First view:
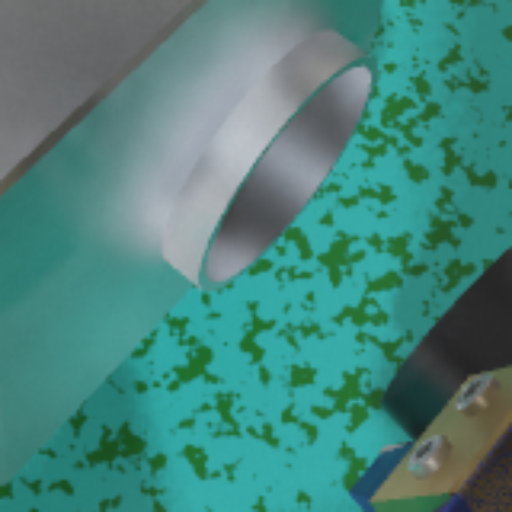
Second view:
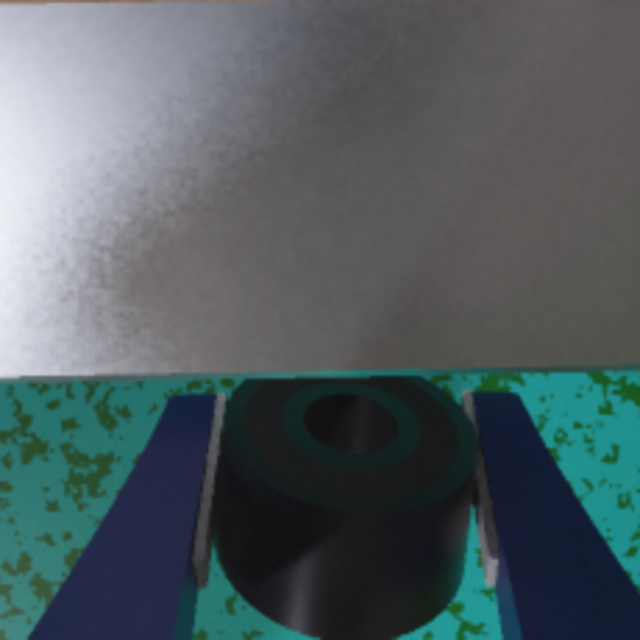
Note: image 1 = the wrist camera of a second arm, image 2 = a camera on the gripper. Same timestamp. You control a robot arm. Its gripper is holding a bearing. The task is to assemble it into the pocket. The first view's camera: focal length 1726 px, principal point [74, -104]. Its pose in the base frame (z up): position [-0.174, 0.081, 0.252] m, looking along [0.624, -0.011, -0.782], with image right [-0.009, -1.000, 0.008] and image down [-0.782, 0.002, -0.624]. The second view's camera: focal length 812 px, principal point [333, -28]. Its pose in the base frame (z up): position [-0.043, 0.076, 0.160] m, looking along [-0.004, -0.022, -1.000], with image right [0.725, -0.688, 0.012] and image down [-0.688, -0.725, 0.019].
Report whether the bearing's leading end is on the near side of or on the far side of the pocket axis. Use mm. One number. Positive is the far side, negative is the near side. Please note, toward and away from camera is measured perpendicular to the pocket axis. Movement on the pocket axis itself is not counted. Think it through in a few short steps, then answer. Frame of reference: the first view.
The first view: leading end at [473, 310], pocket at [290, 175]
The second view: leading end at [351, 421], pocket at [332, 223]
Let g be the gap along the axis, d the offset away from the first view's camera, and s the offset downward in the first view
s ≈ -0.2 mm
In the first view it looks 27.5 mm out along the axis: 0.97 g + 0.23 d = 27.5
In the second view it looks 24.7 mm out along the axis: 0.95 g - 0.28 d - 0.14 s = 24.7
Solving: g = 27.3 mm, d = 4.5 mm
=> +4.5

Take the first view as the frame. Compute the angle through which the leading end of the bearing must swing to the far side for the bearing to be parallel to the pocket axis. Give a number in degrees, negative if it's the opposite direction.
-1

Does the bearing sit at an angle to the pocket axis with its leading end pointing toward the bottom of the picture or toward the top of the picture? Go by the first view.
Up
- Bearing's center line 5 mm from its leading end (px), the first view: [504, 340]
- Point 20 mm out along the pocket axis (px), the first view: [419, 272]
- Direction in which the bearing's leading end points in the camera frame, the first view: [-0.66, -0.61, 0.44]
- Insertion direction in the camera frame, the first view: [-0.74, -0.53, 0.42]
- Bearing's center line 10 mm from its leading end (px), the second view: [343, 495]
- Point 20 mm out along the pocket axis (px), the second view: [334, 382]
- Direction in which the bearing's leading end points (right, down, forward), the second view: [0.10, -0.99, -0.05]
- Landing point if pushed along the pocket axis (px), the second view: [348, 214]
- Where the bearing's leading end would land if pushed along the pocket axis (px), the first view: [297, 178]
